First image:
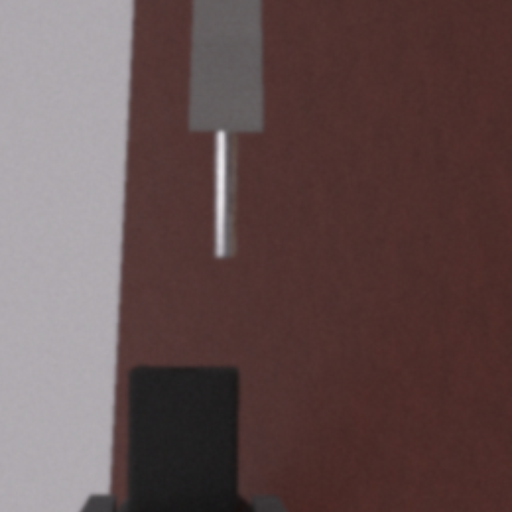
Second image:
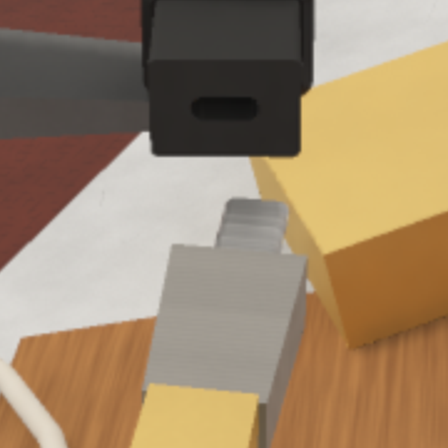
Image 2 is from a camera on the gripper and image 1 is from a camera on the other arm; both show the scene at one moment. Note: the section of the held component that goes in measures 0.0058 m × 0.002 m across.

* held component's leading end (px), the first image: (225, 254)
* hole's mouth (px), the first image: (185, 369)
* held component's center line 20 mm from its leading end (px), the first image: (227, 43)
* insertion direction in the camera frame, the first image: [-0.01, 1.00, 0.09]
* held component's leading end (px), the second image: (257, 208)
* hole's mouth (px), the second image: (225, 109)
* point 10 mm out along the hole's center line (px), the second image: (222, 164)
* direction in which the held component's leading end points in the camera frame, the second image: [0.16, -0.46, 0.87]
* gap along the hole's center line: 11.1 mm
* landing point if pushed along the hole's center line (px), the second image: (257, 144)
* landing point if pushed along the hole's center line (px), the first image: (224, 368)
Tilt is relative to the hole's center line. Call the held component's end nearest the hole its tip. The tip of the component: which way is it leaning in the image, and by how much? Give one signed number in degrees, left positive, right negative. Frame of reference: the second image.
-7°
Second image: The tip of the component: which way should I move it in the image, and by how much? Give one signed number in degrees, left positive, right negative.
7°
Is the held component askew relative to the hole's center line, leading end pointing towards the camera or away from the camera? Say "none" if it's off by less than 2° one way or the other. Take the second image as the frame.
none
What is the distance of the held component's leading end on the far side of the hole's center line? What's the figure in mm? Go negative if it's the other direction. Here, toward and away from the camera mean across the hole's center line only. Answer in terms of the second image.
+3.7
